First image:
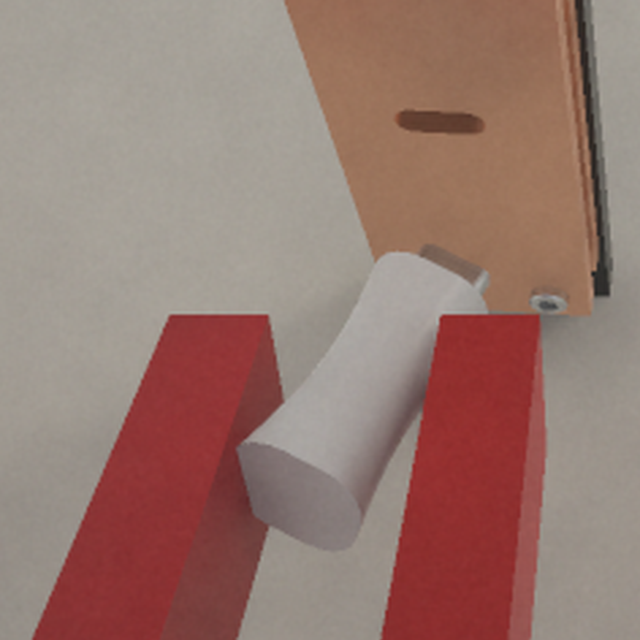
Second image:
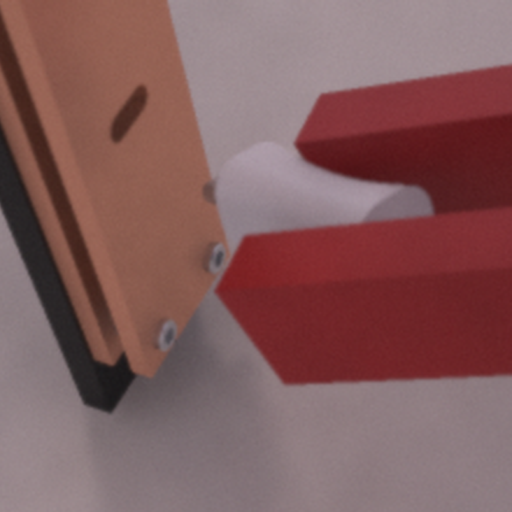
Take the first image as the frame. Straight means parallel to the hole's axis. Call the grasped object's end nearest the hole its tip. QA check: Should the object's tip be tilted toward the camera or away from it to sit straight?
The tip should be tilted 14° toward the camera.

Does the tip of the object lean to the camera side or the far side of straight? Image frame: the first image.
It leans to the far side, by 14°.

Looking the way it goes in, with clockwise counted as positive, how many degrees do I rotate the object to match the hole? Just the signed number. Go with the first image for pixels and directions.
-14

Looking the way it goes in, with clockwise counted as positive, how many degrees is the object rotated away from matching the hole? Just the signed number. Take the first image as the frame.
+14

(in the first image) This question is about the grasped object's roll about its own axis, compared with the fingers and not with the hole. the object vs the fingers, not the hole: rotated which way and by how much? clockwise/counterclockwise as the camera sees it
clockwise, 17°

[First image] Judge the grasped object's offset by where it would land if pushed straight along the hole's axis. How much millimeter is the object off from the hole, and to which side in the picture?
4.7 mm to the right

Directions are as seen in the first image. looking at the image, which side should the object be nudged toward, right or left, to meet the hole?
left

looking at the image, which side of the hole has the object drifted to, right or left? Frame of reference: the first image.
right

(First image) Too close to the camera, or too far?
Too far.

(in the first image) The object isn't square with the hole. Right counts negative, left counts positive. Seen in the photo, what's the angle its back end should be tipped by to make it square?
-19°

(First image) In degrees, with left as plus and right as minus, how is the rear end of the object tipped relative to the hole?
+19°
